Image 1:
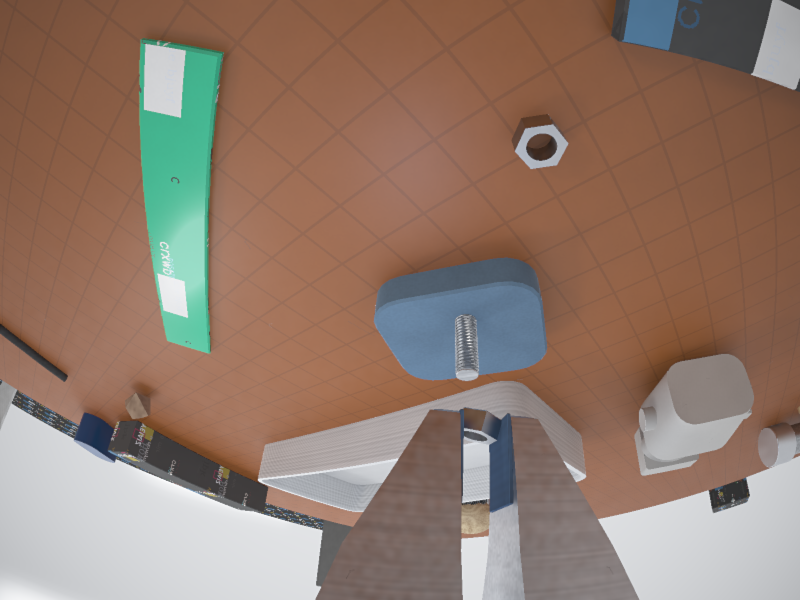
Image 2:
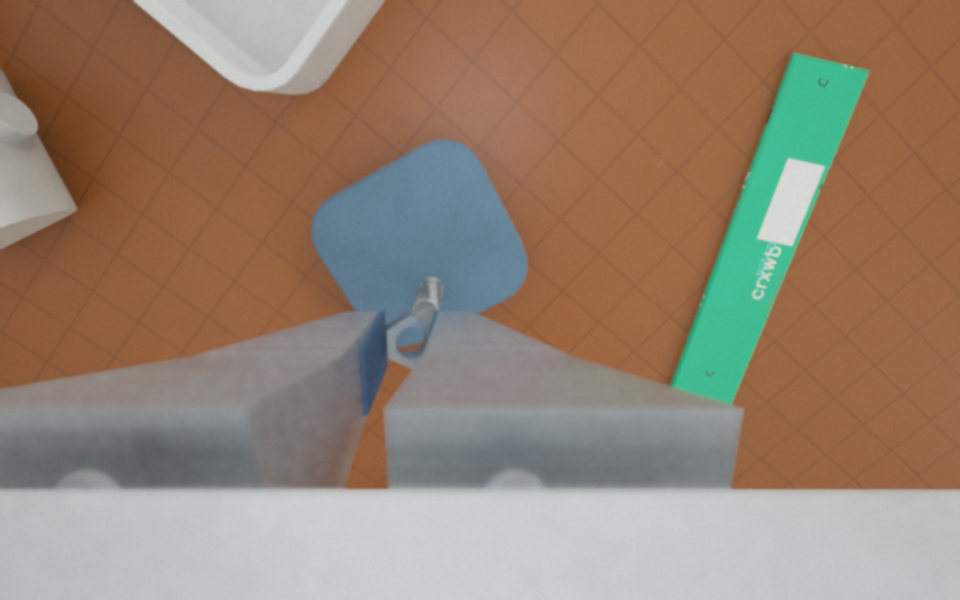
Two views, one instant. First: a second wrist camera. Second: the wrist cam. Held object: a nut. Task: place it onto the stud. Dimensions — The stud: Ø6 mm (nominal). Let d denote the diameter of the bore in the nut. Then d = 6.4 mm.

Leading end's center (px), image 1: (479,416)
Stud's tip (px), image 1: (467,375)
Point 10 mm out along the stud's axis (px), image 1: (468,412)
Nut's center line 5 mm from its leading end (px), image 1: (474,435)
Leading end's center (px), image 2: (408,336)
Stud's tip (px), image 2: (425,311)
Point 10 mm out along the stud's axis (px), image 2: (420,327)
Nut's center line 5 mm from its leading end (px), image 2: (411,342)
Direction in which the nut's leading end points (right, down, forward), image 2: [-0.25, -0.17, 0.95]
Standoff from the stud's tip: 11.4 mm
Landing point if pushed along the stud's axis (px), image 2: (415,316)
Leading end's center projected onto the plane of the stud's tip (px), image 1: (478,374)

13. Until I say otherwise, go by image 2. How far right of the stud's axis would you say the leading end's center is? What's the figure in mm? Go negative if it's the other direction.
-1.9

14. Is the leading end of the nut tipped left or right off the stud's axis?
Left

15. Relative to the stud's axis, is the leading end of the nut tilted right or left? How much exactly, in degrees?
Left, 11°

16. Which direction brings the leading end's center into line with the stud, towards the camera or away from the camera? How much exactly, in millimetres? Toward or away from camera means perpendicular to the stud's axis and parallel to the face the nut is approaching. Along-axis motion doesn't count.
Towards, 2.1 mm

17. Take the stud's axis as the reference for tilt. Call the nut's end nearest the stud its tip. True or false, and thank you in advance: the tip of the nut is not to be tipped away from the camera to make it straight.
True
